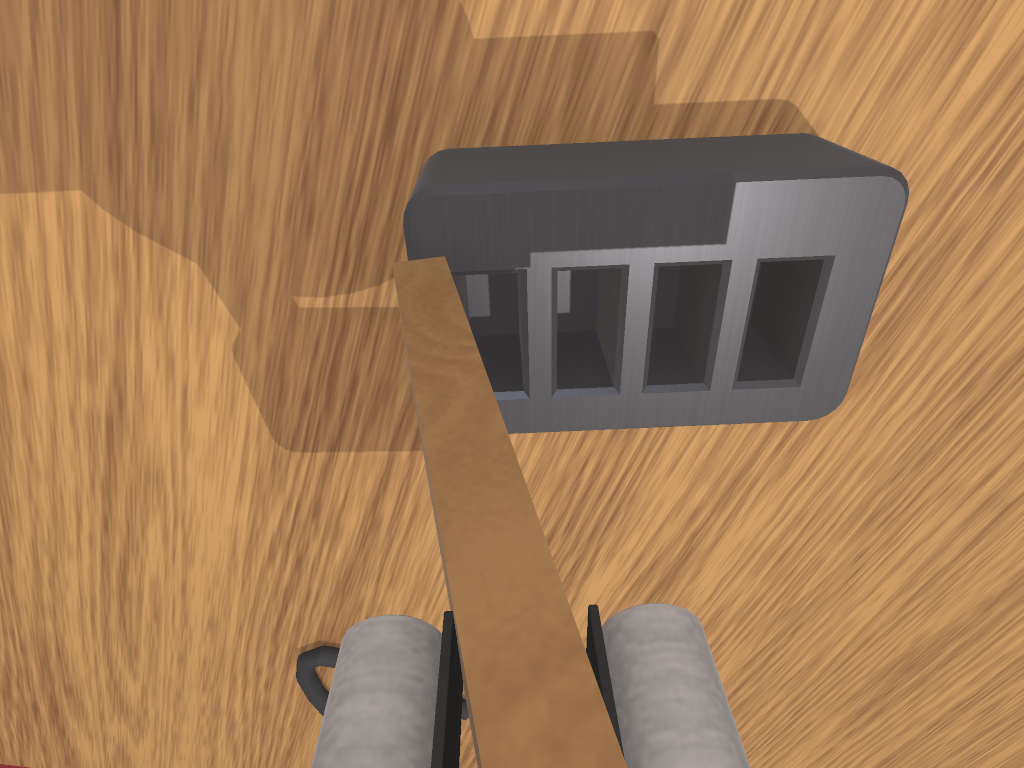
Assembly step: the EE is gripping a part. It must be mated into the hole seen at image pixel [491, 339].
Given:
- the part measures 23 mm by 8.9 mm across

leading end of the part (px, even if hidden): [425, 317]
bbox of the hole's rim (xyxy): [455, 275, 523, 396]
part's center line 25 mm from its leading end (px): [446, 400]
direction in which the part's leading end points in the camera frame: [-0.23, -0.57, 0.79]
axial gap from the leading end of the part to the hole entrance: 3.3 mm
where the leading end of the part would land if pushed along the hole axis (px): [427, 309]

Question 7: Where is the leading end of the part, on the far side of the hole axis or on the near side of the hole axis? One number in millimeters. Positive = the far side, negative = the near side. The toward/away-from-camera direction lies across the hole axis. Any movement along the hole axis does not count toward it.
-4.8

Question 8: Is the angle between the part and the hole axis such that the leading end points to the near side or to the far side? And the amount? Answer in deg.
2° to the near side

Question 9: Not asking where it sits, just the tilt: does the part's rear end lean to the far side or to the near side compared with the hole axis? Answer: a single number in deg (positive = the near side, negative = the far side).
-2

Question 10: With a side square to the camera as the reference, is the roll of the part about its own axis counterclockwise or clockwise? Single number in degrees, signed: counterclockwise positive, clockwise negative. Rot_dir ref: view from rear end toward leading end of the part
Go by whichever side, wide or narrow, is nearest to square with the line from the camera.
-6

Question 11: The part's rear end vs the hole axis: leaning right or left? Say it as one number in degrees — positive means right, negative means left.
12

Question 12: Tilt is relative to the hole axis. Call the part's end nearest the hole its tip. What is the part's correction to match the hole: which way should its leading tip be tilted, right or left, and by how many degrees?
Right, 12 degrees

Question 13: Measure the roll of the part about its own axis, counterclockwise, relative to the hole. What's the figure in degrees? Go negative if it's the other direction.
0
